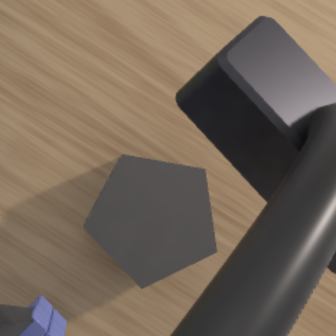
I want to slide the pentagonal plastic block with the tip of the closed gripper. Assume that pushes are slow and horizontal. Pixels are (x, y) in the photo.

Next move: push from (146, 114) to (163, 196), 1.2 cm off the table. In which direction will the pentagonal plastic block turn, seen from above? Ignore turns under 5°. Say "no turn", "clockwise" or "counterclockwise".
clockwise
